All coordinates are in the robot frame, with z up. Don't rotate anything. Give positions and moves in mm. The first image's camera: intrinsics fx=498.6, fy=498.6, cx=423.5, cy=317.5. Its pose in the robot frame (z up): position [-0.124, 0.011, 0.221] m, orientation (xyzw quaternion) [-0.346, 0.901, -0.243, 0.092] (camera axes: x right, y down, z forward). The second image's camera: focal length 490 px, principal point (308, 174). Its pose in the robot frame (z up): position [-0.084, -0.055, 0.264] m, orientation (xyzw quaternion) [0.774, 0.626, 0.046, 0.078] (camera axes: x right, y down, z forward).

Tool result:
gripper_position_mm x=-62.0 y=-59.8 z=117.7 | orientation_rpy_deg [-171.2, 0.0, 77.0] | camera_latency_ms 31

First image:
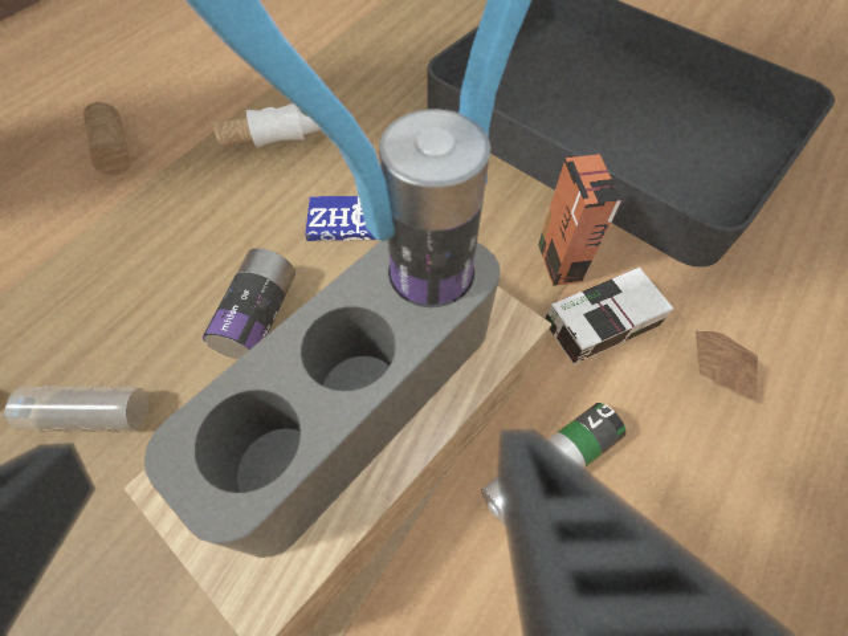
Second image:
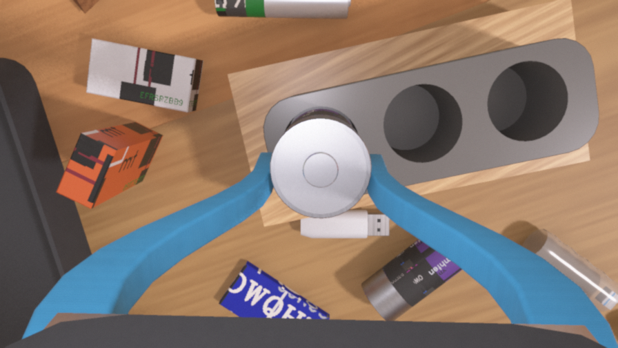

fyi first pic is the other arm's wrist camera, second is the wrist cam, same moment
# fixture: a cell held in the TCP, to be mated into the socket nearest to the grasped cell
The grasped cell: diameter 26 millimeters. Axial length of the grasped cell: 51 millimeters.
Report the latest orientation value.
[-171.2, 0.0, 77.0]
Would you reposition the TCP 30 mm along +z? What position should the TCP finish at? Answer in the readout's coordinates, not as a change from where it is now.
x=-62.0 y=-59.8 z=147.7
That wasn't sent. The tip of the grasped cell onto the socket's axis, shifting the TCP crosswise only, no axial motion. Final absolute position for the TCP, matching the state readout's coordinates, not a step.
x=-62.0 y=-59.8 z=117.7
